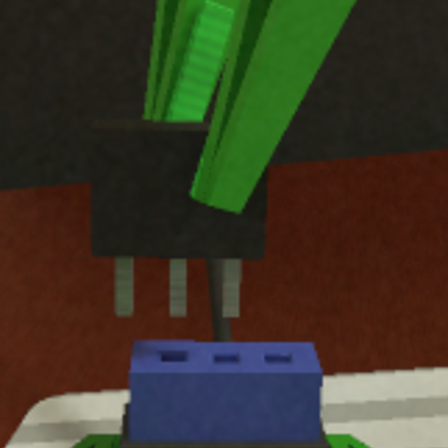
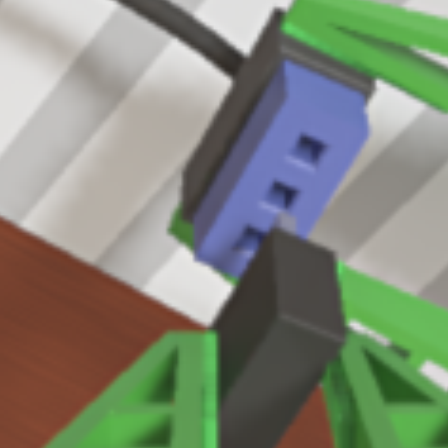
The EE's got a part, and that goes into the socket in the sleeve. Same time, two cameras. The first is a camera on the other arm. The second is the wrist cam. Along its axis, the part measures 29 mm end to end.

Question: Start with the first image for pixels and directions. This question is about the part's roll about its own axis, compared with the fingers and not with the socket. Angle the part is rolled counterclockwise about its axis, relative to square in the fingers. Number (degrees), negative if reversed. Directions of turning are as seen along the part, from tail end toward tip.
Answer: -26
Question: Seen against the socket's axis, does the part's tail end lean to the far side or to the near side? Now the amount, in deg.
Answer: 0°
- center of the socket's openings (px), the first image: (225, 356)
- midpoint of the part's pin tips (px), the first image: (177, 313)
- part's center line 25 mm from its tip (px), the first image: (180, 150)
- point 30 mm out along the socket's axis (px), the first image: (230, 164)
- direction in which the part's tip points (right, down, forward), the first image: [-0.03, 0.96, 0.28]
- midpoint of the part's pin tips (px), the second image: (254, 266)
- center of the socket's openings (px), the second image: (280, 198)
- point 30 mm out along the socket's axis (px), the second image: (291, 332)
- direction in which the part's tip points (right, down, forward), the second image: [-0.06, -0.46, 0.89]
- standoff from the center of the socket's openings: 6.8 mm
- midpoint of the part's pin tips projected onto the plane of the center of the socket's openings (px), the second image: (253, 238)
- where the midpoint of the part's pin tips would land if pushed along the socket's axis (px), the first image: (177, 355)
